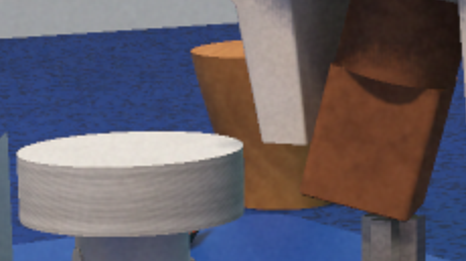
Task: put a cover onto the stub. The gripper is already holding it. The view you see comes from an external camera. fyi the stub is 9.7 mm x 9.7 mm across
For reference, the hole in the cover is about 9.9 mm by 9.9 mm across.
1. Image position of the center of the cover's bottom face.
(361, 198)
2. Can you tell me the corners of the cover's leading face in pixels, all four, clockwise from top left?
(296, 194), (319, 175), (424, 202), (407, 223)
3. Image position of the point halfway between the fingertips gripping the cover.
(412, 123)
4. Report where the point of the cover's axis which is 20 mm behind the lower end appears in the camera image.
(392, 82)
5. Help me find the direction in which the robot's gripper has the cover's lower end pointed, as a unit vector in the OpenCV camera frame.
[-0.18, 0.92, 0.34]
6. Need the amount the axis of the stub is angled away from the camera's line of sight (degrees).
79.3
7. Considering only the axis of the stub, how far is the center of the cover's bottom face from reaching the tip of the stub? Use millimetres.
2.3 mm
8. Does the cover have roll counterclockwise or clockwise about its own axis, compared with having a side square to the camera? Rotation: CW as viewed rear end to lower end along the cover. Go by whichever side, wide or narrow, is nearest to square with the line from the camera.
clockwise
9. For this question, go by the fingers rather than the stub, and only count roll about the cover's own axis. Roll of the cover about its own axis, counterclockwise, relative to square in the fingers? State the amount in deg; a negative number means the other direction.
14.9
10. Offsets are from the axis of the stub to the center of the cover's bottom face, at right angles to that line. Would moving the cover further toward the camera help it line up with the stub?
Yes
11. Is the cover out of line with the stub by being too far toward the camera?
No
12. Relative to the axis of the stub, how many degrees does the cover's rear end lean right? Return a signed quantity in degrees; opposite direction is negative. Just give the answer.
14.0
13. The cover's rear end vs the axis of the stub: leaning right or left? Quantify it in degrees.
14.0° right
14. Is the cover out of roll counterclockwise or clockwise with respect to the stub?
counterclockwise
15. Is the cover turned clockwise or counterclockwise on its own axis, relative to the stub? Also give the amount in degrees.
14.7° counterclockwise
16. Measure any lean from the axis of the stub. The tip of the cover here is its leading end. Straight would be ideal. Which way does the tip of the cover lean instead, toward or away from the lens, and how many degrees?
Away from the lens, 2.3°
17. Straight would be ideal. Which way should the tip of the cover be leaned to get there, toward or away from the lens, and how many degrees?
Toward the lens, 2.3°
